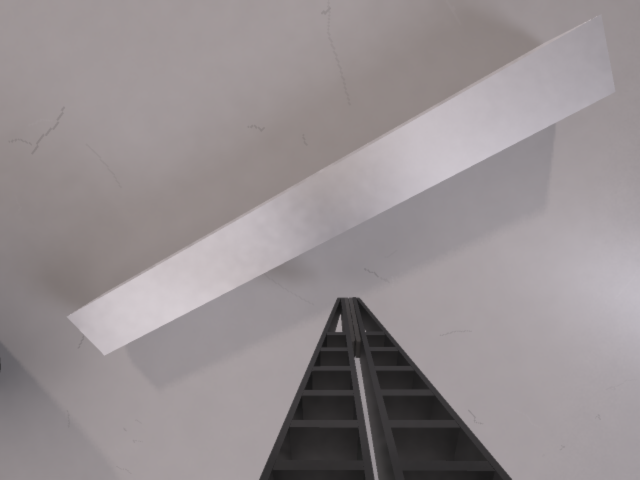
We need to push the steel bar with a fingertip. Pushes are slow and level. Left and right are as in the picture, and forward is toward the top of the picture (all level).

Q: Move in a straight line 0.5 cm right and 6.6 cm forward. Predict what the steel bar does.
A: It slides, and turns counterclockwise by about 15° (seen from above).

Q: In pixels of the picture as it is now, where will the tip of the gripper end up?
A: (367, 147)

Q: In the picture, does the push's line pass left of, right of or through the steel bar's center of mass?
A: Right of it

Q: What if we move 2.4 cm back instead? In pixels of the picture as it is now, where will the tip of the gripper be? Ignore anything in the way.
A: (346, 349)
